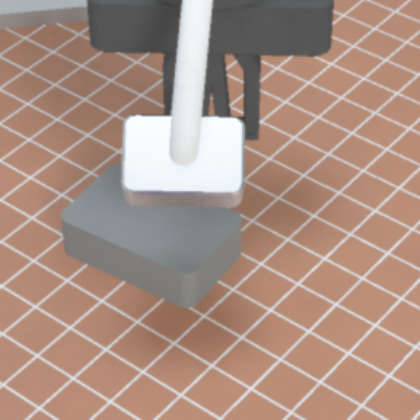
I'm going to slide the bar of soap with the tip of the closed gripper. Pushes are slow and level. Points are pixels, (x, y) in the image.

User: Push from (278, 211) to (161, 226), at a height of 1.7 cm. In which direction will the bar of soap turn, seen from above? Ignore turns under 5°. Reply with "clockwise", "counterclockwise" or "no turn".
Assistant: clockwise
